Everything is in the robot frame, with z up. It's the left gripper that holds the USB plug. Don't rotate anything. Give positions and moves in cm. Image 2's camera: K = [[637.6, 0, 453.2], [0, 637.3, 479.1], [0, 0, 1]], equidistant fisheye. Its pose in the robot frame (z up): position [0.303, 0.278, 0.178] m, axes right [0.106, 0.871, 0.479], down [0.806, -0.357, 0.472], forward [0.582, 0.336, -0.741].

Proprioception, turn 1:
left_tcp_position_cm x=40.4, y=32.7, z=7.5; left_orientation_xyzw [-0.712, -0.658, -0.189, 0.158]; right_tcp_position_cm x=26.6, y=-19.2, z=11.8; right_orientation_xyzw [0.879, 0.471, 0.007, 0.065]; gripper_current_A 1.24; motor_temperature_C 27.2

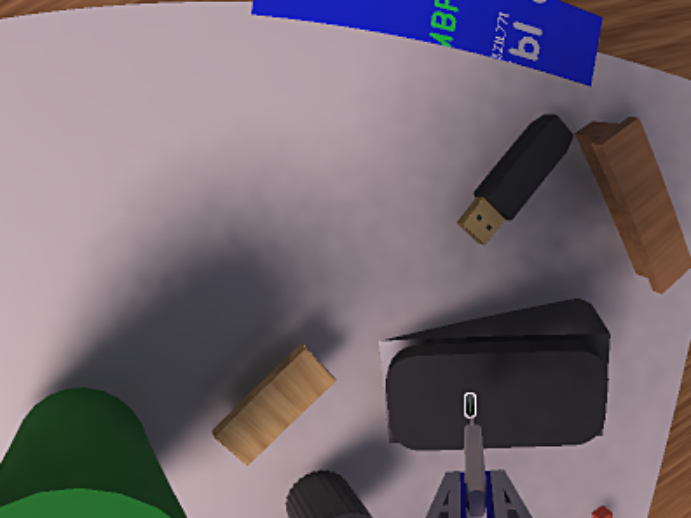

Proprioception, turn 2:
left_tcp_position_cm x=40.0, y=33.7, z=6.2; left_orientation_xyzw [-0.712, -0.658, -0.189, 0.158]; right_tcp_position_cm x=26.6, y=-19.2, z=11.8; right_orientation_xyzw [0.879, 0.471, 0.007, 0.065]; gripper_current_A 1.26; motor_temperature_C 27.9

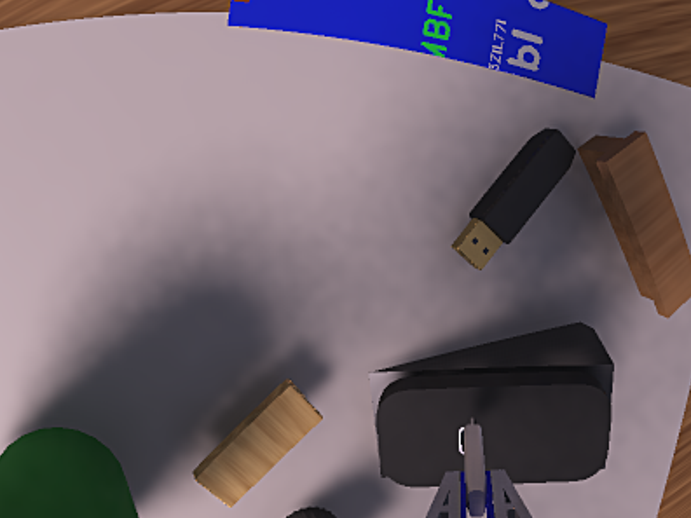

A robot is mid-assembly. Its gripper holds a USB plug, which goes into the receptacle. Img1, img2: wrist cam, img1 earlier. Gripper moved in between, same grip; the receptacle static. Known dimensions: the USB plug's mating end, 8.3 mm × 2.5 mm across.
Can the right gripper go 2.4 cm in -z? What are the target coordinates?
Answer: x=26.6, y=-19.2, z=9.4
